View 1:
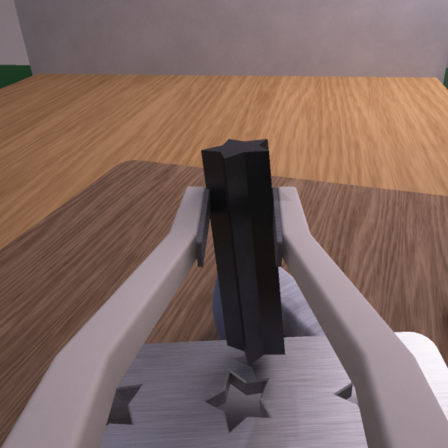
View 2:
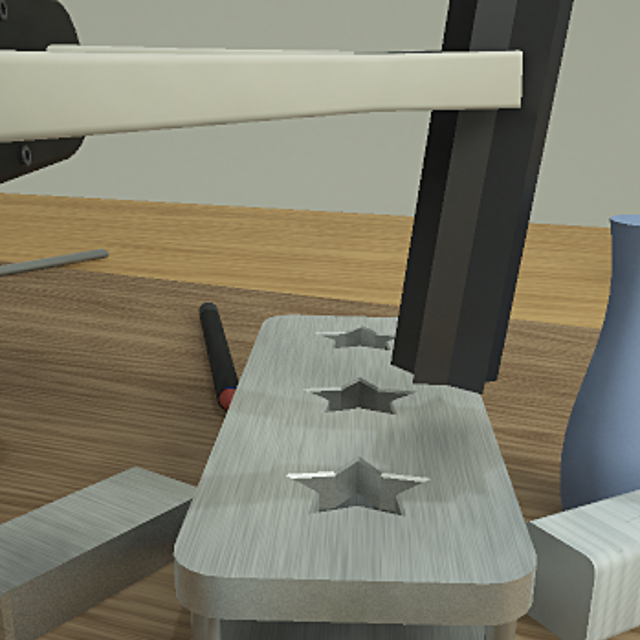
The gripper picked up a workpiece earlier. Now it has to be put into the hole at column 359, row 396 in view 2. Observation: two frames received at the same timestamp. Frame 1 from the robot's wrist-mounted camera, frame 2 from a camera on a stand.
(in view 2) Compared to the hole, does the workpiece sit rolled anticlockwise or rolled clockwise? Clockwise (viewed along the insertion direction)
clockwise

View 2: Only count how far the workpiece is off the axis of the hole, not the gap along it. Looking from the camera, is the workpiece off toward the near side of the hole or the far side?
Near side

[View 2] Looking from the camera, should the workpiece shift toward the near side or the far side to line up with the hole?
Far side

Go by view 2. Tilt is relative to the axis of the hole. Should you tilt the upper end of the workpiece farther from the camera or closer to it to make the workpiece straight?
closer

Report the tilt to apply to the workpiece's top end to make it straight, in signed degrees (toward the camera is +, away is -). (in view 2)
+4°
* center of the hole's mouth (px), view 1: [240, 398]
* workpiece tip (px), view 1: [258, 343]
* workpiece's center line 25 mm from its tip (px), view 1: [253, 292]
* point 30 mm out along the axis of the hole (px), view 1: [237, 342]
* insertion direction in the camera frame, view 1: [0.03, 0.89, 0.45]
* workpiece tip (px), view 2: [444, 377]
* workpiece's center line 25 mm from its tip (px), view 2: [464, 268]
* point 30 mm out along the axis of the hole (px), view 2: [362, 272]
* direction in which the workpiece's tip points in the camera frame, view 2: [-0.15, 0.93, 0.32]
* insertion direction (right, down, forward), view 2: [-0.03, 0.92, 0.38]
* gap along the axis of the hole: 8 mm
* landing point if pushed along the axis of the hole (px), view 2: [442, 410]
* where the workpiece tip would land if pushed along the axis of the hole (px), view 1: [258, 357]
